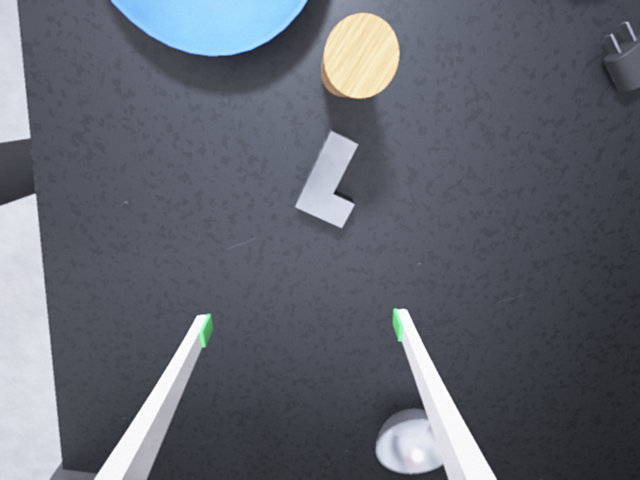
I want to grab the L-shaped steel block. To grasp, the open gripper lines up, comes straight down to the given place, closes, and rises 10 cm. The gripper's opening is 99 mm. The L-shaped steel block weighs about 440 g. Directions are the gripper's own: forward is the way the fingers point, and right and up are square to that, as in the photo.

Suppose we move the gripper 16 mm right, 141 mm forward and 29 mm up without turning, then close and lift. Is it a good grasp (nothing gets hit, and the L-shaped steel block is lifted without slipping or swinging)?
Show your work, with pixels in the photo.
Open fingertips: (268, 197) and (378, 194)
Their height above the table: 29 mm
Way in: clear.
Between the pads: nothing. They close 7 mm short of it.
Answer: No.
